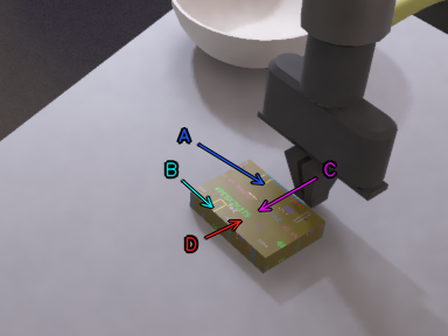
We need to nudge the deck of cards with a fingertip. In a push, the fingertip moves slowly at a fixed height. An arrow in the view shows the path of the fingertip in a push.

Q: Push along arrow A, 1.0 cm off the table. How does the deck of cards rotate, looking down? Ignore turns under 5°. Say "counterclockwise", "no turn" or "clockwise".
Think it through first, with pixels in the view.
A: The push goes from (199, 144) to (262, 183).
In the view, it goes mostly right.
The center of mass is at (256, 213).
The push's line passes above the center of mass.
Pushing right, above the center of mass, turns it clockwise.
Answer: clockwise
